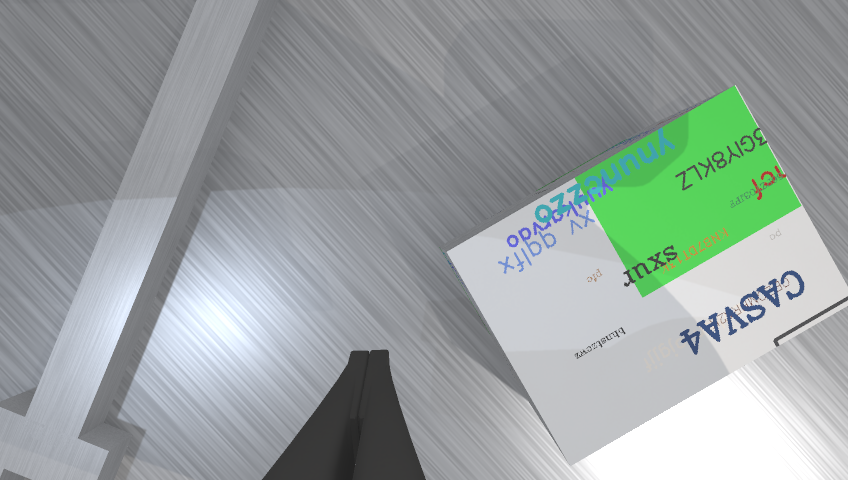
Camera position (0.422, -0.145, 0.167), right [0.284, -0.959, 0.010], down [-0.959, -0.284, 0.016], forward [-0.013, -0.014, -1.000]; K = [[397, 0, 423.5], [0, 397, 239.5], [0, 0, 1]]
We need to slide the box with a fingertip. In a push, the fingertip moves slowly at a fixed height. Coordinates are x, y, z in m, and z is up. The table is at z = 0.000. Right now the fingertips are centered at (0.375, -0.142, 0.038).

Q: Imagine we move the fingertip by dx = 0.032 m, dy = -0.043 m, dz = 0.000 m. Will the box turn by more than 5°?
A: No.
